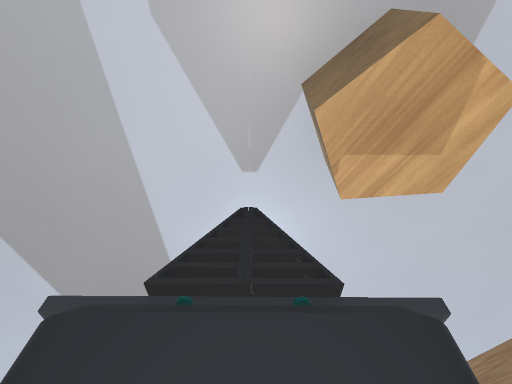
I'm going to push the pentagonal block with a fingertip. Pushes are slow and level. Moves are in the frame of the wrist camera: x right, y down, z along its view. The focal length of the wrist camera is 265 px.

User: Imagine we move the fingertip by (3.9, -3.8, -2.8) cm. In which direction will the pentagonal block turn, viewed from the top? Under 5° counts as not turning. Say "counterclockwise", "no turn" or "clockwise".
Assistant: clockwise

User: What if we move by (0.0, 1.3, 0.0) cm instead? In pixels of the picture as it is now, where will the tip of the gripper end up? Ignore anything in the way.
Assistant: (248, 244)

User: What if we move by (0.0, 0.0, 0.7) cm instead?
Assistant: (249, 215)

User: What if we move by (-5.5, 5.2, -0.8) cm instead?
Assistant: (128, 331)
